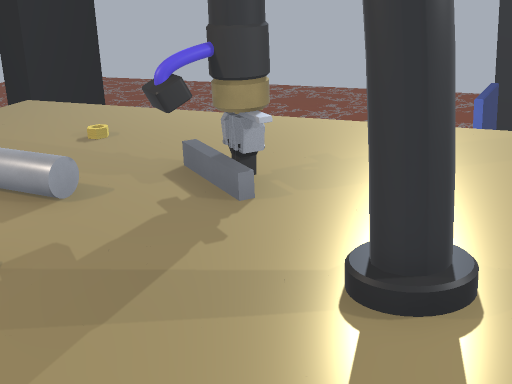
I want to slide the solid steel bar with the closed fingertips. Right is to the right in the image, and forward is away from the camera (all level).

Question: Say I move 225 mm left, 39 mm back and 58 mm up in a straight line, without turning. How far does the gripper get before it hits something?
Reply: About 7 mm
